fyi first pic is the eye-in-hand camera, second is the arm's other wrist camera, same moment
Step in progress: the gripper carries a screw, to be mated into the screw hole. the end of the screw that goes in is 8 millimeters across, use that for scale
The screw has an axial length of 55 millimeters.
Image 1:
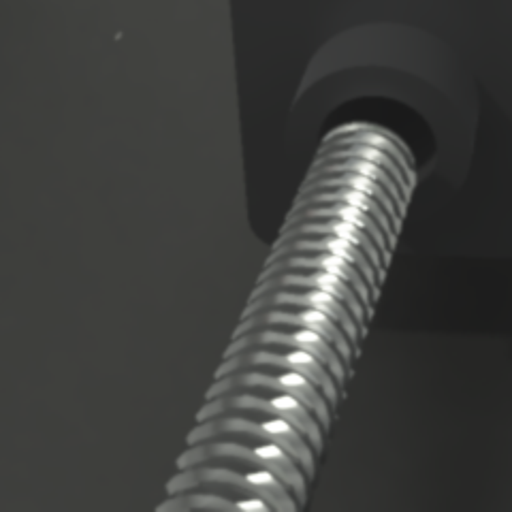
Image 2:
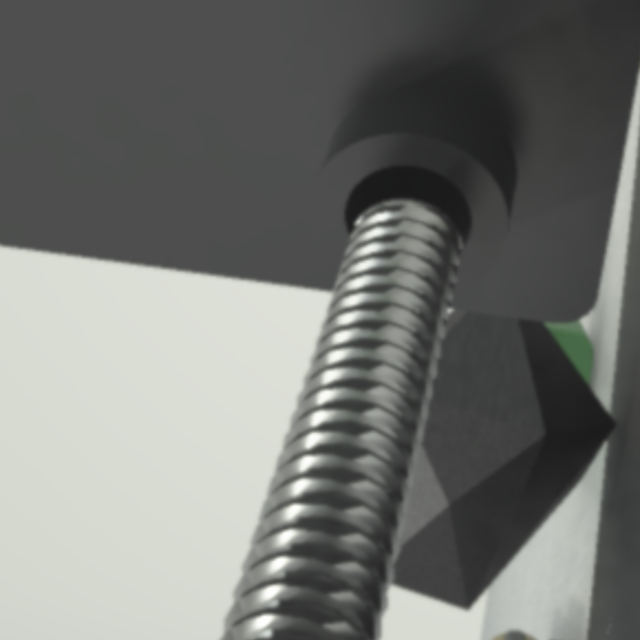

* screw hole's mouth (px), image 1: [377, 147]
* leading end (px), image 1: [367, 163]
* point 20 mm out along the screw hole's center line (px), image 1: [322, 345]
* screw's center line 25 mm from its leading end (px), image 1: [261, 436]
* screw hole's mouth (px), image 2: [408, 219]
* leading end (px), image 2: [407, 239]
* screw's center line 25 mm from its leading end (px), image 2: [325, 546]
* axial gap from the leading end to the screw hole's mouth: 1.6 mm
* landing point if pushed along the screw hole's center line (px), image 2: [411, 225]
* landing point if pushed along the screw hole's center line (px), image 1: [370, 150]

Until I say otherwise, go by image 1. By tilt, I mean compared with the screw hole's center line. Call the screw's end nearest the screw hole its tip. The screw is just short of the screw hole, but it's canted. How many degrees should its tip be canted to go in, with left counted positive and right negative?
+4°

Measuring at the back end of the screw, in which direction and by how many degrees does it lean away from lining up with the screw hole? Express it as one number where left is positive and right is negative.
+4°

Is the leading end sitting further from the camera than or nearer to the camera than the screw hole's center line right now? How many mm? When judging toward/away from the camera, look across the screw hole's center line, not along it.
further, 0.4 mm

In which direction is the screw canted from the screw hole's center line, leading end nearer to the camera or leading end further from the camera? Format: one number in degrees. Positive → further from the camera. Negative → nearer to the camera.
-1

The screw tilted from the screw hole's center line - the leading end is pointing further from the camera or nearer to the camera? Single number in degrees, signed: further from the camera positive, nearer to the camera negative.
-1
